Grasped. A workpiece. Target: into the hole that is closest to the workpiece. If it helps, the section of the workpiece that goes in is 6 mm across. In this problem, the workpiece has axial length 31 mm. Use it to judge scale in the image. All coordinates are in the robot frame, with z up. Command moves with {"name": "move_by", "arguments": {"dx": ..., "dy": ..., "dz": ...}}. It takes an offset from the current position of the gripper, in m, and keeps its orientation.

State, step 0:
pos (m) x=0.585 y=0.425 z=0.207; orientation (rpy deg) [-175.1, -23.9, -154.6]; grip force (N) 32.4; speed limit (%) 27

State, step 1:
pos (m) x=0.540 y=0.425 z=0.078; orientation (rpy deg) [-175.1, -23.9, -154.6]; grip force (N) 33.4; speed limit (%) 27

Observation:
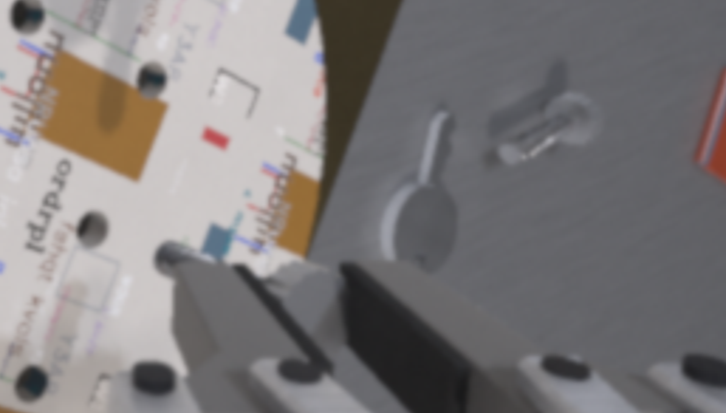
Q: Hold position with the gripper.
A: {"name": "move_by", "arguments": {"dx": 0.000, "dy": 0.000, "dz": 0.000}}
